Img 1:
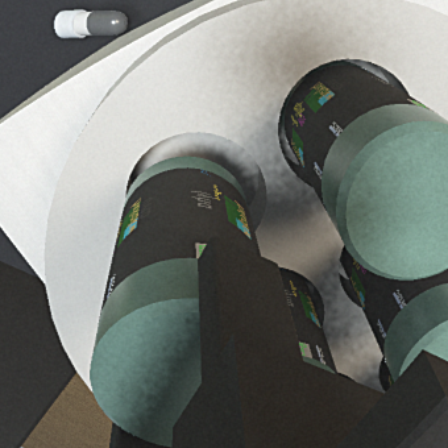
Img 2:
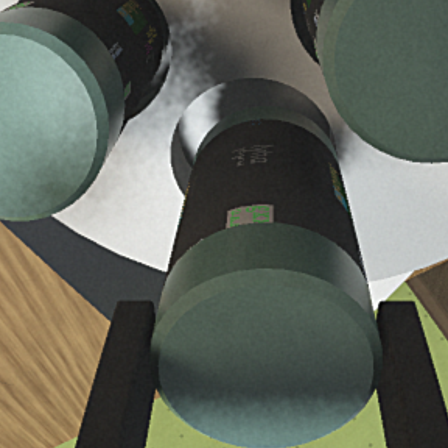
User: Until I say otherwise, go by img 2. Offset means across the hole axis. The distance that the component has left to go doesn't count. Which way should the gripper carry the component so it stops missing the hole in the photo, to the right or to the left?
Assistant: It should carry it to the left.
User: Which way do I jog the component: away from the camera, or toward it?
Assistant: toward
